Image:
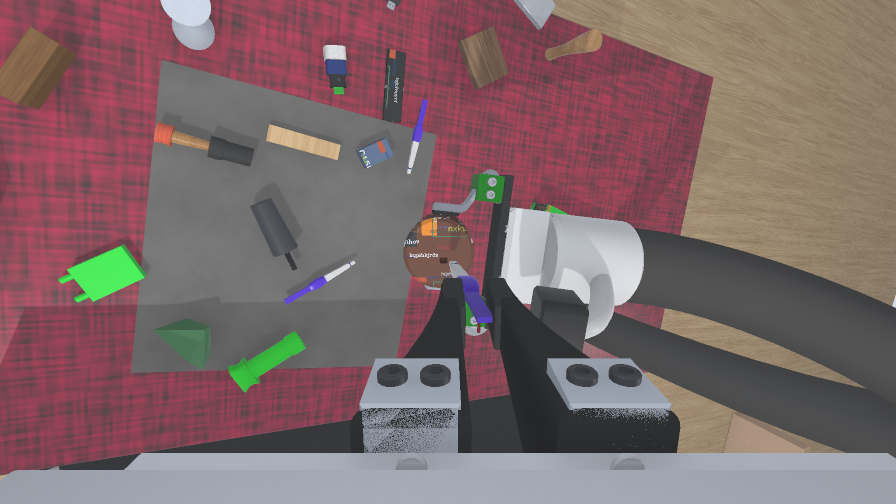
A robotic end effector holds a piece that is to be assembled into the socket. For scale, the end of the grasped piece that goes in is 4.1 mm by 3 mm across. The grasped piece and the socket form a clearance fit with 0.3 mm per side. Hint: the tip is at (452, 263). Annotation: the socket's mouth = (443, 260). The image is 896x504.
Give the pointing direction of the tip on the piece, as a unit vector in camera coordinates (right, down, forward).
[-0.13, -0.21, 0.97]
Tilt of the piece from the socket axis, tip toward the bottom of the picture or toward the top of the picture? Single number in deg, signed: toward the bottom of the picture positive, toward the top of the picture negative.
-3
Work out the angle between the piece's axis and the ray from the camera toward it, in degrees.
16°
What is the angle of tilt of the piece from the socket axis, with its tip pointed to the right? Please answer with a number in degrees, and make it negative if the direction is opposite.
-7
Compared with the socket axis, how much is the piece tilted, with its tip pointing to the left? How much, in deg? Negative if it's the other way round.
7
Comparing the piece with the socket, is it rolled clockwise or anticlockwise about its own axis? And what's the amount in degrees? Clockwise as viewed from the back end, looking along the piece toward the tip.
Can't tell exactly from this view: somewhere between 10° clockwise and 24° anticlockwise. I'd look again from closer, or from another side.
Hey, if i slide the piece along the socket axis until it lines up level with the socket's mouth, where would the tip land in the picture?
(452, 260)
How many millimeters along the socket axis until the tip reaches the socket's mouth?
Can't tell exactly when looking along the axis: about 0 to 15 mm. A side view would help.
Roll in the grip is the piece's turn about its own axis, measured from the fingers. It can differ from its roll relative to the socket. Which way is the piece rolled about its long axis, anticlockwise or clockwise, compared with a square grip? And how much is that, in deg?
Unclear from this view: probably between 30° clockwise and 5° anticlockwise. A closer look or another angle would help.
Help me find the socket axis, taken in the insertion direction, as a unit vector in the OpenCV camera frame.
[0.00, -0.15, 0.99]
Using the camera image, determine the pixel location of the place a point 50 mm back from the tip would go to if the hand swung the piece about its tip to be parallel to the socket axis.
(454, 283)
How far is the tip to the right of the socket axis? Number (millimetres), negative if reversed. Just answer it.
5
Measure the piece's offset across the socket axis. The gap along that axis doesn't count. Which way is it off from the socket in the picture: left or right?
Right
